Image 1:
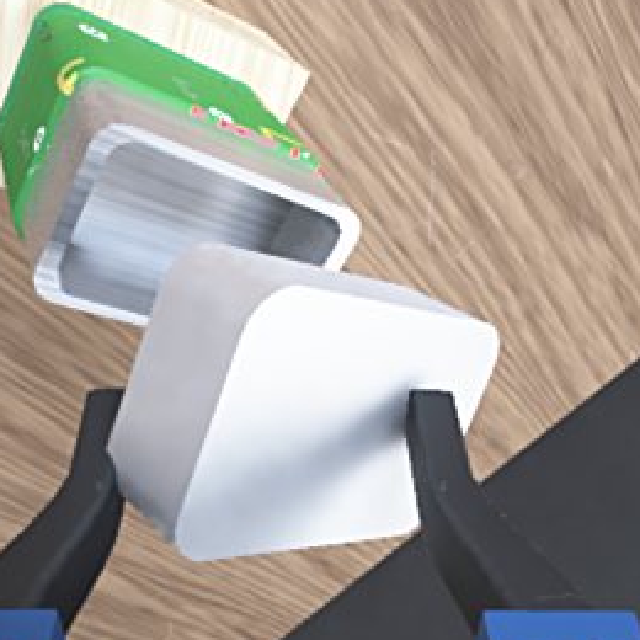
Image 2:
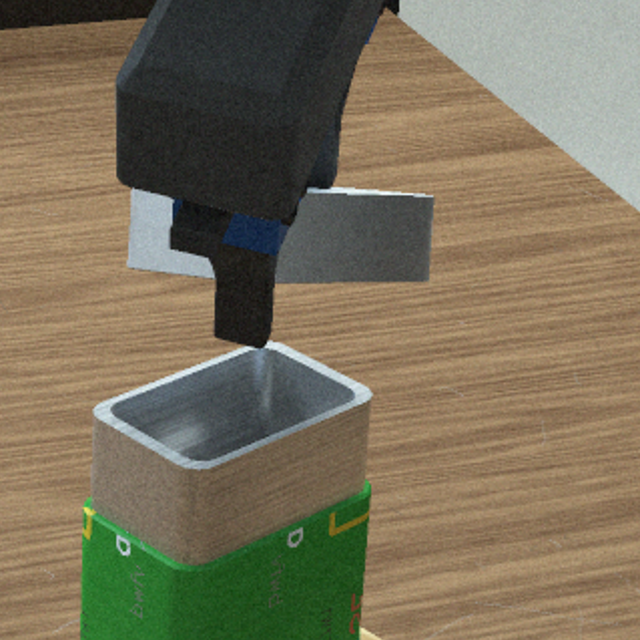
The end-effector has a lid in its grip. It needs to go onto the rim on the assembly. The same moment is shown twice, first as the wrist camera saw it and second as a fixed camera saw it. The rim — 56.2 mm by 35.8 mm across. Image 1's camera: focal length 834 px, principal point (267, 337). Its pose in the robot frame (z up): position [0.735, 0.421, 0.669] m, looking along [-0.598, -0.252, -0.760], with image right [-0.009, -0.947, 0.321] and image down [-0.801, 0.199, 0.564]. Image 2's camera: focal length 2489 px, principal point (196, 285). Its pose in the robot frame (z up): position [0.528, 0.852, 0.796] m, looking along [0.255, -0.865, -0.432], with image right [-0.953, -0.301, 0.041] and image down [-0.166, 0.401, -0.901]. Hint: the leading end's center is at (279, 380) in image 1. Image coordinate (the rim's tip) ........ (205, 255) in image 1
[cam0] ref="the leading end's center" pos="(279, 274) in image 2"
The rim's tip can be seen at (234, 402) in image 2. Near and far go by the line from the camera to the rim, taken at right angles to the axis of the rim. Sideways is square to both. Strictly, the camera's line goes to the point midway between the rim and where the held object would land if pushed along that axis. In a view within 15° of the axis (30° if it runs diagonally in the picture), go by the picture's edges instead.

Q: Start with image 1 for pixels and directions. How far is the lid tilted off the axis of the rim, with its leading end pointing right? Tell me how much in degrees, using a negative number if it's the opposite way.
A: -21
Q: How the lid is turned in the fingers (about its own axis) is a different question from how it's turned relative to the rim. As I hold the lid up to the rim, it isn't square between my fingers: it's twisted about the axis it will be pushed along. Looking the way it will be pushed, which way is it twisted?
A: Clockwise
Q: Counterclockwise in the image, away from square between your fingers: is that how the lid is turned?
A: No
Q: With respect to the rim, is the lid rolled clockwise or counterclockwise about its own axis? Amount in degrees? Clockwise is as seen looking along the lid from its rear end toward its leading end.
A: 0°
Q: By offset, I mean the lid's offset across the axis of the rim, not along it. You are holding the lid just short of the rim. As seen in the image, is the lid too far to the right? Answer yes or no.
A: Yes
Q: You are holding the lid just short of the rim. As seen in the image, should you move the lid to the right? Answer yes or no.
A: No
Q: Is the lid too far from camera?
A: Yes
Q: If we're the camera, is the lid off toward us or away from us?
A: away from us
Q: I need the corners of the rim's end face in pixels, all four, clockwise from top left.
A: (102, 114), (369, 218), (283, 361), (24, 295)
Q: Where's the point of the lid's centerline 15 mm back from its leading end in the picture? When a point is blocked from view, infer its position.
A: (342, 420)
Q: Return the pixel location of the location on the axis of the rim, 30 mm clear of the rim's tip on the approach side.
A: (255, 347)
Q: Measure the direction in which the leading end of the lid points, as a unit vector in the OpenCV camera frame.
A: [-0.64, -0.38, 0.67]
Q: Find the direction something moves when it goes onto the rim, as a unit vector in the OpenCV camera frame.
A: [-0.32, -0.56, 0.76]
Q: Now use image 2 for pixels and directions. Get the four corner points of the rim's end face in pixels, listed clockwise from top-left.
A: (82, 409), (269, 336), (382, 394), (195, 474)
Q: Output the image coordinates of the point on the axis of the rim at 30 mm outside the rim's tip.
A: (240, 277)
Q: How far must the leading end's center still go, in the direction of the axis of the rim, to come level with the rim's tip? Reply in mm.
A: 30.3 mm
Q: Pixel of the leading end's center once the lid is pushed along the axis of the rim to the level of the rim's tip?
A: (272, 400)
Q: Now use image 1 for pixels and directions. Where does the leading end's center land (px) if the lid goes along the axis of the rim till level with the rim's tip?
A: (227, 285)
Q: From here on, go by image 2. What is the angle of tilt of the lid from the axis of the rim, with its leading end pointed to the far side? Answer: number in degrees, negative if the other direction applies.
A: -22
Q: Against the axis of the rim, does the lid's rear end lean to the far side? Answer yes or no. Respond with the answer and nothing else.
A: yes
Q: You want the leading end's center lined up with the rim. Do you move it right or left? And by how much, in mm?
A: left, 8.3 mm
